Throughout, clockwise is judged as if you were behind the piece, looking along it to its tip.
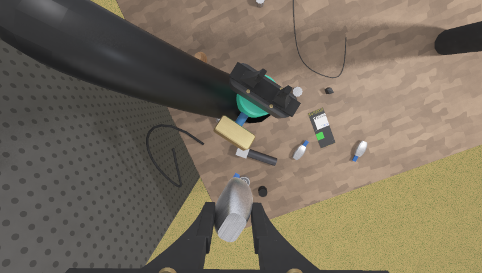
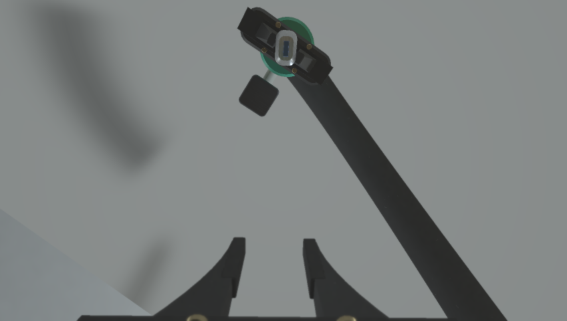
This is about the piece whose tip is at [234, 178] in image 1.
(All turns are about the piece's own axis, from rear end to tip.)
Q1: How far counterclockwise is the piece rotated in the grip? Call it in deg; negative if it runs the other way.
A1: -29
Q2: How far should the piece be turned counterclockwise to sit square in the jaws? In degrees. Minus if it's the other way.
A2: 29
